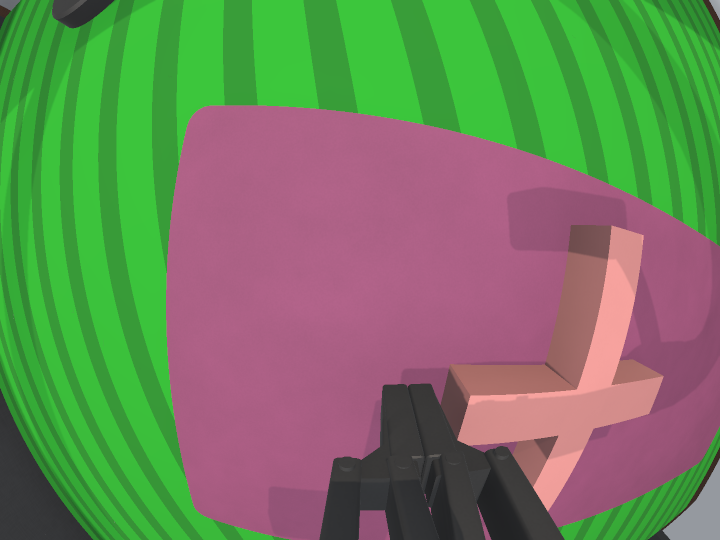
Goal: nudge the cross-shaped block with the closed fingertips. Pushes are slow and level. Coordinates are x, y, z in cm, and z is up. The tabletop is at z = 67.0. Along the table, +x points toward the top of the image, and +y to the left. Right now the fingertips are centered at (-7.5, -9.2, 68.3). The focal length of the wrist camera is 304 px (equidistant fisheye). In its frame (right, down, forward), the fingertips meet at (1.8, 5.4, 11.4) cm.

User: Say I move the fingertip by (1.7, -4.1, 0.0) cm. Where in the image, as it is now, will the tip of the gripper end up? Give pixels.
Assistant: (503, 359)

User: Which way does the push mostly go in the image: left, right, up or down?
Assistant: right

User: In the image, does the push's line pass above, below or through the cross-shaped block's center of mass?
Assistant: Above it

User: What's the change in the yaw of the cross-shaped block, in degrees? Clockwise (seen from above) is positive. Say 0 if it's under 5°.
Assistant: 14

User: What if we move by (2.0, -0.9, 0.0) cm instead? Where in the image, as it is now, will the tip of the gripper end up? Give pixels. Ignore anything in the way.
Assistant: (431, 358)

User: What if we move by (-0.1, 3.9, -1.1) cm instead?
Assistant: (312, 391)
